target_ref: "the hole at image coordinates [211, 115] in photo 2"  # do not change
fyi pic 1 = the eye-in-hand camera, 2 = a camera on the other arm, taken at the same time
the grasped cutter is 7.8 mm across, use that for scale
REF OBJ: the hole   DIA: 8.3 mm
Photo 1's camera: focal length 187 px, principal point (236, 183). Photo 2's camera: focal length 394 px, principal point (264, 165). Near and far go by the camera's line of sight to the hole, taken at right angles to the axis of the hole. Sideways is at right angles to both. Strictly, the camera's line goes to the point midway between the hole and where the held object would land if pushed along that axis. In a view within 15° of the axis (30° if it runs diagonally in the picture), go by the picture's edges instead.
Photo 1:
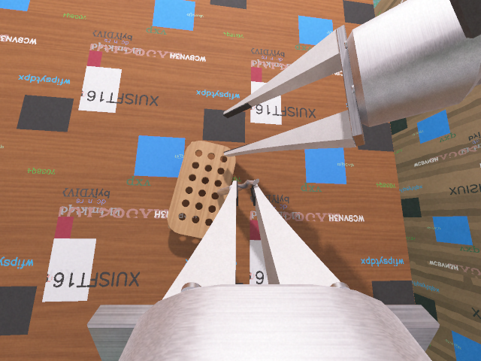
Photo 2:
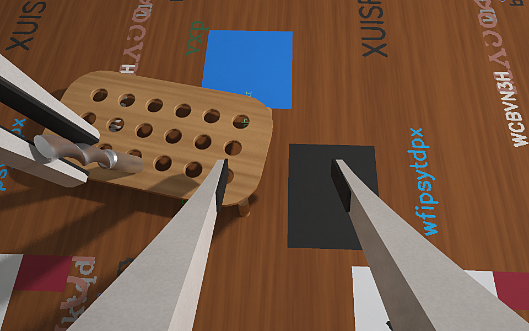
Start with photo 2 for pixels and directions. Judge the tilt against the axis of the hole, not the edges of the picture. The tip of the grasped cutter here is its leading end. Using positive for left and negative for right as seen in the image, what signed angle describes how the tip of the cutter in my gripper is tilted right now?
-10°
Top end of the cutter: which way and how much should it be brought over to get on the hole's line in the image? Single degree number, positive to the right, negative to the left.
10°
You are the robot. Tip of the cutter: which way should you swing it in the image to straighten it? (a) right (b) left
b
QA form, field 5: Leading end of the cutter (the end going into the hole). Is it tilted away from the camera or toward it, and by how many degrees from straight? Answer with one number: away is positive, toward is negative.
20°
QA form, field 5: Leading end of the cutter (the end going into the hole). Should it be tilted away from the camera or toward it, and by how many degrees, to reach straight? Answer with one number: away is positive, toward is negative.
-20°
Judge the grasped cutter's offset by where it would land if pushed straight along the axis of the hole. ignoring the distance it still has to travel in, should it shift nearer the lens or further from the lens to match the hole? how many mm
further from the lens, 11.1 mm
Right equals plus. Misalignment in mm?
-41.9 mm
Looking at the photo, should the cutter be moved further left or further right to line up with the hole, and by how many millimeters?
Further right, 41.9 mm
